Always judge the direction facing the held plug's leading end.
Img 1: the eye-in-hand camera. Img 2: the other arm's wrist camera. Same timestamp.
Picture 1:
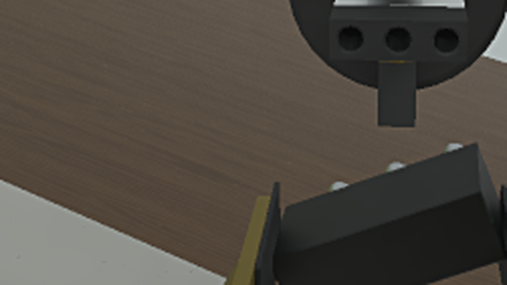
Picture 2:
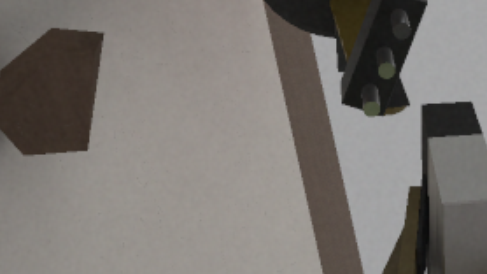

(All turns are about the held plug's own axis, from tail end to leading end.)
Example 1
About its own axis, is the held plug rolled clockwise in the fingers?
Yes

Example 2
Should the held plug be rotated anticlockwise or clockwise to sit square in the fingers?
Anticlockwise
